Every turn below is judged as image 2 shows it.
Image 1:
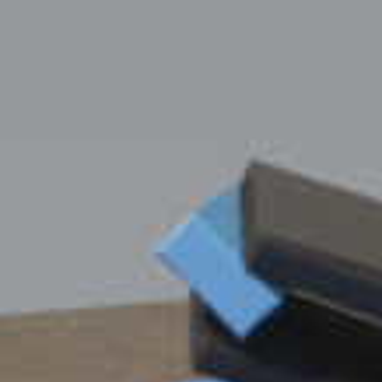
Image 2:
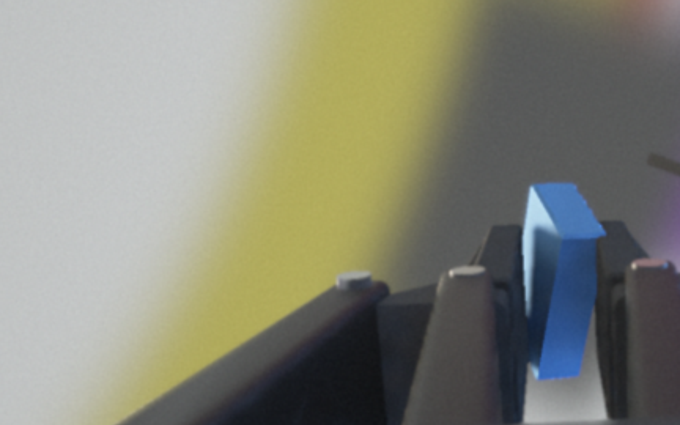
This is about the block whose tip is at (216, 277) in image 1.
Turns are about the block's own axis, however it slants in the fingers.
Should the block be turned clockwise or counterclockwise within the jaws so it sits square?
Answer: clockwise
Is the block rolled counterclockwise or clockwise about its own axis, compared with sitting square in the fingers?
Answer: counterclockwise
